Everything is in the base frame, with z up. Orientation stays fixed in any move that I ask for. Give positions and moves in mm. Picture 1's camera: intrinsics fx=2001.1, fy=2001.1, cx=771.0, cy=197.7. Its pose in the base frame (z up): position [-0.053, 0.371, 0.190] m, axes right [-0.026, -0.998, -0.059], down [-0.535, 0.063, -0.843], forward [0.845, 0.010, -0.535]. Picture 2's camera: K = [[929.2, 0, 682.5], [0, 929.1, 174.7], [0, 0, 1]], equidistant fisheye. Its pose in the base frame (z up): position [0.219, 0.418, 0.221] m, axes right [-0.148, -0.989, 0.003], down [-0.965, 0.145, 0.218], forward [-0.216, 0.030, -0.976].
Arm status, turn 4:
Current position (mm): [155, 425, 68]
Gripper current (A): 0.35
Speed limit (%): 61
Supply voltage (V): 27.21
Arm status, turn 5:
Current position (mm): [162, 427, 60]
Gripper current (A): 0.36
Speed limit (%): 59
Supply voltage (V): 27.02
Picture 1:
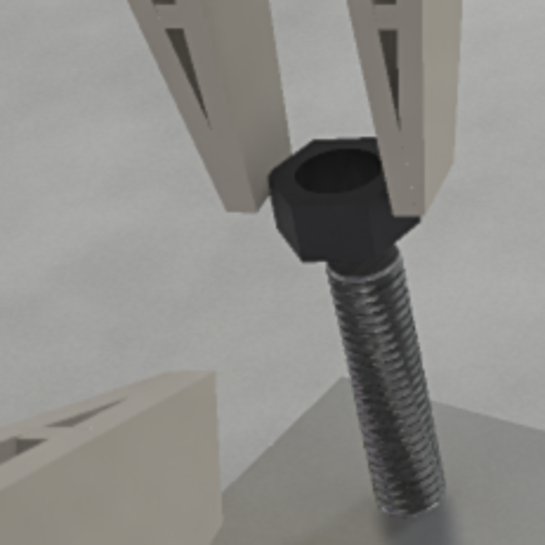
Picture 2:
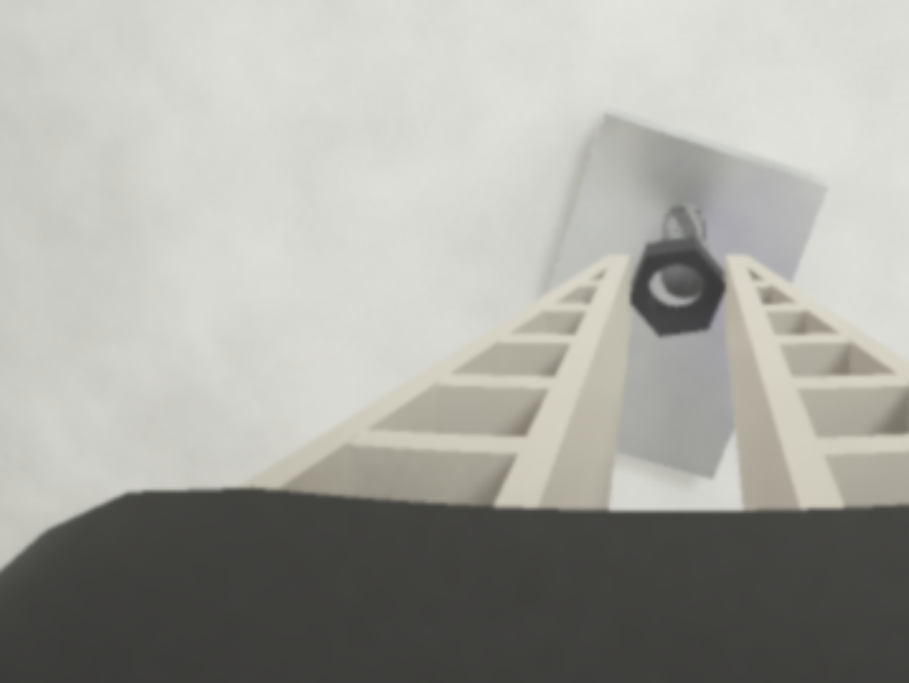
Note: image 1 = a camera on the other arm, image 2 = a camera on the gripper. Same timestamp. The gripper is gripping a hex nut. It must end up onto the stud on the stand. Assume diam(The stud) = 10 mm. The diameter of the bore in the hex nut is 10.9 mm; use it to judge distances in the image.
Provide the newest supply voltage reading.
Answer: 27.02 V
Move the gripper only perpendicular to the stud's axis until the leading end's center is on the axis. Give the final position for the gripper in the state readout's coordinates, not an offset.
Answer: [161, 426, 60]
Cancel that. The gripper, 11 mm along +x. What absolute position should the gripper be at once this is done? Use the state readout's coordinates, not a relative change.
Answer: [173, 427, 60]
